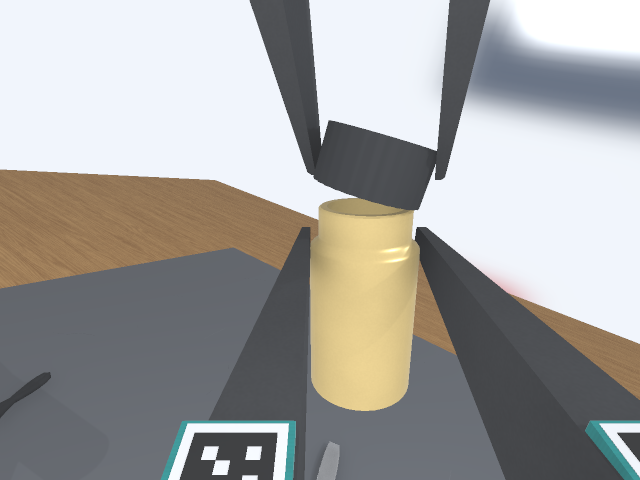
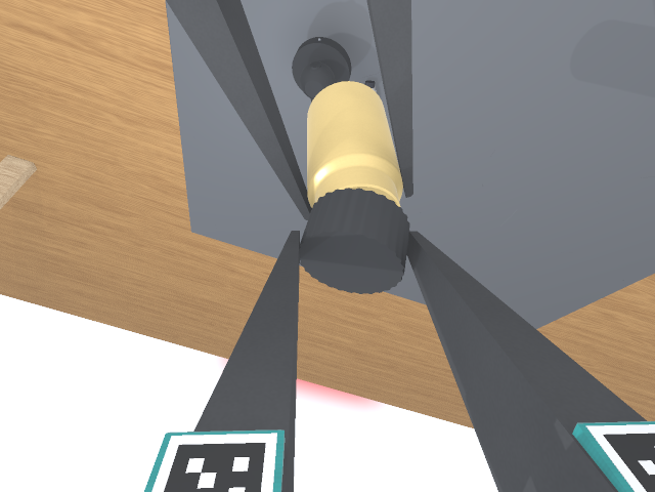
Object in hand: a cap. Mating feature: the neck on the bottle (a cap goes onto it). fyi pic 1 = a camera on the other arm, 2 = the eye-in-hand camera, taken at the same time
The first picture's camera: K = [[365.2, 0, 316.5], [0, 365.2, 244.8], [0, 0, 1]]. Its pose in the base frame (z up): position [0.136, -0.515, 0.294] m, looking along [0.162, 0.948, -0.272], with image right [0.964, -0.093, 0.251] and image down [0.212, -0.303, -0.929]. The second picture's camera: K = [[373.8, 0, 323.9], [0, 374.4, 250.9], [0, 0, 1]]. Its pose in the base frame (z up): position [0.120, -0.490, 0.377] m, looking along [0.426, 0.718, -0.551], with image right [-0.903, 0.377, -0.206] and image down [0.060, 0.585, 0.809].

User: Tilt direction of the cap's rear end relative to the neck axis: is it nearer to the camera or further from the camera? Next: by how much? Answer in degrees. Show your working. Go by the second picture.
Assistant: Leading end at [359, 224]
20 mm back along its center line: [349, 264]
If it were straight, that would be at [364, 262]
The difference has a component of 1.2 px further from the camera
At about 1.61 px/mm, that's 1.2 / 1.61 = 0.7 mm
Its rear end leans asin(0.7 / 20) = 2° that way, so its leading end points nearer to the camera
Answer: 2° further

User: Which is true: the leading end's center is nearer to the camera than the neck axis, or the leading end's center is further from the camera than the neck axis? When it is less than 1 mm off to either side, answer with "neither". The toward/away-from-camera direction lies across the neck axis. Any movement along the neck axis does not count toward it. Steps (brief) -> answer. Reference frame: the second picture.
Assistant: The second picture: leading end at [359, 224], neck at [358, 218]
The first picture: leading end at [365, 192], neck at [365, 205]
Let g be the gap along the axis, d the offset away from the second picture's camera, and s the offset to the right in the second picture
s ≈ 0.1 mm
In the second picture it looks 2.6 mm out along the axis: 0.71 g + 0.7 d = 2.6
In the first picture it looks 5.2 mm out along the axis: 0.98 g + 0.2 d = 5.2
Solving: g = 5.7 mm, d = -2.1 mm
Answer: nearer

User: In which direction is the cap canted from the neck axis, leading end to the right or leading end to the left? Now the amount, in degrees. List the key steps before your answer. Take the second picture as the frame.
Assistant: Leading end at [359, 224]
20 mm back along its center line: [349, 264]
If it were straight, that would be at [364, 262]
The difference has a component of 14.2 px to the left
At about 2.64 px/mm, that's 14.2 / 2.64 = 5.4 mm
Its rear end leans asin(5.4 / 20) = 16° that way, so its leading end points to the right
Answer: 16° right
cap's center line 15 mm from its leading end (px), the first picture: [378, 152]
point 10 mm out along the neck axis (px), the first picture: [366, 179]
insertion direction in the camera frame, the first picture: [0.00, 0.95, 0.30]
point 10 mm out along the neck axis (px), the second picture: [360, 235]
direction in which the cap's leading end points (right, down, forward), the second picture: [0.23, -0.79, 0.56]
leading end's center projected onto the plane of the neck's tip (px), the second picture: [358, 214]
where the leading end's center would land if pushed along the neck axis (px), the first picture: [365, 207]

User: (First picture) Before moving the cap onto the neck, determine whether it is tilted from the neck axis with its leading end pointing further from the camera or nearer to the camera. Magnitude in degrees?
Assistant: 2° nearer

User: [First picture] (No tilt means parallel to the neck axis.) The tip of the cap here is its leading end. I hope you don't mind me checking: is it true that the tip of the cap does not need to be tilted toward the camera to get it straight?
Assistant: Yes
